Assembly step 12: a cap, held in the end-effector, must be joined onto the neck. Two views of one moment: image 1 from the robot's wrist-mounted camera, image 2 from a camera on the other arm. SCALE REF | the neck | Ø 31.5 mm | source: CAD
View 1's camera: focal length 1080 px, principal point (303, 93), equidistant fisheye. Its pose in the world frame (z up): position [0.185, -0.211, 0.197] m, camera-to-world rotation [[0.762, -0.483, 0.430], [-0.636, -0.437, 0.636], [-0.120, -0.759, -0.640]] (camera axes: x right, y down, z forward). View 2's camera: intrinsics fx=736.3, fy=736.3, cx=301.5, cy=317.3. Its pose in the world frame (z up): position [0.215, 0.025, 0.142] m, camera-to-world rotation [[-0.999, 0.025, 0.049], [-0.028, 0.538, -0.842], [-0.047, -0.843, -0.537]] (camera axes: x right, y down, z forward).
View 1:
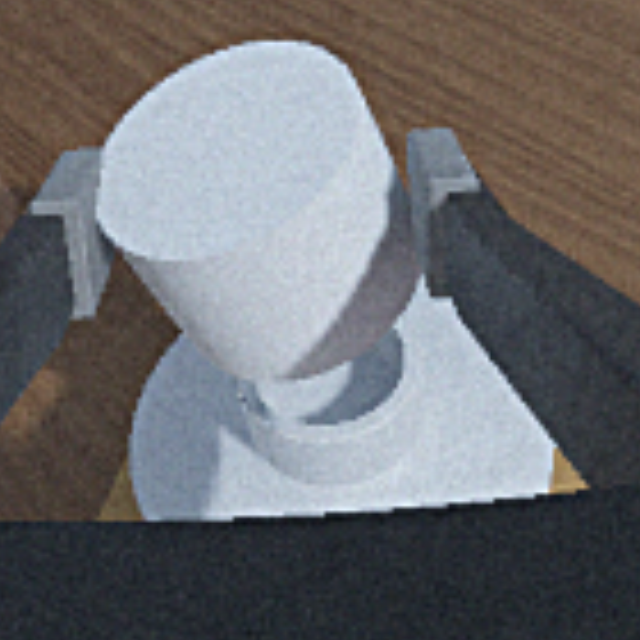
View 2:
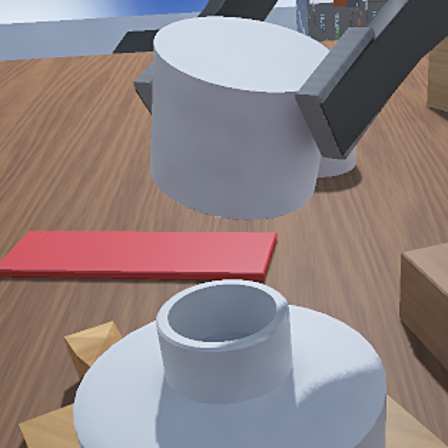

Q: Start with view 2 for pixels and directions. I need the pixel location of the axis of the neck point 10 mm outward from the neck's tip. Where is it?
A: (217, 274)

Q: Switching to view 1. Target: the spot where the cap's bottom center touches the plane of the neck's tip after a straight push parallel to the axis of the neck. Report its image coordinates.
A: (325, 397)

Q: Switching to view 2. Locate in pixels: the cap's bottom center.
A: (233, 174)

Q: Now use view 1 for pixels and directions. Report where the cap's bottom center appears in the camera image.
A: (301, 273)

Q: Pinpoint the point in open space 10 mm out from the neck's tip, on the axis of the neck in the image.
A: (321, 323)

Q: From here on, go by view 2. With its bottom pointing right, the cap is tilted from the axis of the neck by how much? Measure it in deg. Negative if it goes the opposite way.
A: -11

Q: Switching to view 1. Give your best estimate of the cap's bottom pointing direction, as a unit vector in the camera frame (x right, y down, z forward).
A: [0.36, 0.69, 0.62]

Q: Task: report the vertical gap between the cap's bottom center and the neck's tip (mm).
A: 31.7 mm

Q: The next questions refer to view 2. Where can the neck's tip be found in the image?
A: (222, 311)

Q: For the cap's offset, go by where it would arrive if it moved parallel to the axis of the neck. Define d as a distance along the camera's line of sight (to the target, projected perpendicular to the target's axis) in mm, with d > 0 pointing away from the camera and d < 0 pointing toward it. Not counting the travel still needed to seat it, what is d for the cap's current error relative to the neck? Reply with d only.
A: 4.6

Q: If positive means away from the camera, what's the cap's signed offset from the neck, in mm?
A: +4.6 mm

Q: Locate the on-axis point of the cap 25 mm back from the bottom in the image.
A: (246, 63)

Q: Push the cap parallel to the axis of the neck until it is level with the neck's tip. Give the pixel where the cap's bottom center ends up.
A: (246, 298)

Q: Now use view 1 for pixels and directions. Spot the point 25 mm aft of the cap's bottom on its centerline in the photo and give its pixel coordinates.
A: (229, 155)

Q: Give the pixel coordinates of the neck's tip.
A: (327, 360)

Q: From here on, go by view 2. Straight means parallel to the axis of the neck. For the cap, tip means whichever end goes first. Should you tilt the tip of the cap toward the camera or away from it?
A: toward

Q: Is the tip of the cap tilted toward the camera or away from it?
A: away

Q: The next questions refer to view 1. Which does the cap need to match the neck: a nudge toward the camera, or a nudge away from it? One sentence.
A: It needs a nudge away from the camera.

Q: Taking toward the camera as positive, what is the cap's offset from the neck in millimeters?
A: 7.5 mm
